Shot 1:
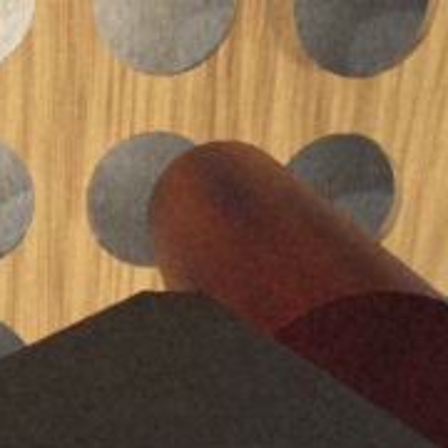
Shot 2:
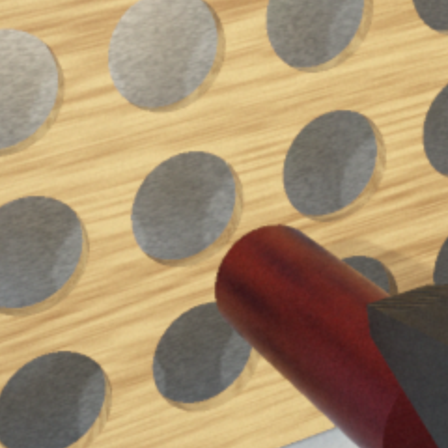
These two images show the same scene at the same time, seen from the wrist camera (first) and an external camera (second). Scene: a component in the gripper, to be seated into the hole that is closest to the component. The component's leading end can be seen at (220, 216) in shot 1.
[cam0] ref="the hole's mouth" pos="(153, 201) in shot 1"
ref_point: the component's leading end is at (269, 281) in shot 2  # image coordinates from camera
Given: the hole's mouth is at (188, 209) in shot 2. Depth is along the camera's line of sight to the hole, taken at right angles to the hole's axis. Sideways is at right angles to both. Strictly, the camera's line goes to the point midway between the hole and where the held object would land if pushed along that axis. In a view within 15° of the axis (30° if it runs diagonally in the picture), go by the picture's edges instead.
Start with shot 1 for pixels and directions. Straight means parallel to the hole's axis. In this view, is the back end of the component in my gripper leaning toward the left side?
Yes
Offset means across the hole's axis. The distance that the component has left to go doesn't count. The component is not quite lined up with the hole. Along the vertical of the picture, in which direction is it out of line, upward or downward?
Upward
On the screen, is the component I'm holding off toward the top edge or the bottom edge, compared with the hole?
top
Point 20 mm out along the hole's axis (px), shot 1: (172, 226)
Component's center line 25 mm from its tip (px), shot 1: (254, 265)
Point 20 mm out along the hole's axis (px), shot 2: (227, 243)
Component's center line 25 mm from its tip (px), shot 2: (325, 327)
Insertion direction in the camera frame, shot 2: [-0.42, -0.23, 0.88]
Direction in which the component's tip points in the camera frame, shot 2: [-0.39, -0.18, 0.90]
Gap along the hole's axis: 29.8 mm
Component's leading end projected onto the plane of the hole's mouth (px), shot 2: (208, 228)
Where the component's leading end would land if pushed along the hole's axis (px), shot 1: (183, 180)
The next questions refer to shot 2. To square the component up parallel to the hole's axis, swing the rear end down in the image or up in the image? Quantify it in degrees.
0.9 deg down
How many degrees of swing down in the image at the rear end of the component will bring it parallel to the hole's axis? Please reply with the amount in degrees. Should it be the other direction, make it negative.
0.9
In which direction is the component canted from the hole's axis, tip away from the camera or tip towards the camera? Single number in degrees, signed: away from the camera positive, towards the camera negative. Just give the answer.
3.5
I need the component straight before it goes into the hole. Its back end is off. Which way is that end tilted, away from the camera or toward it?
Toward the camera.
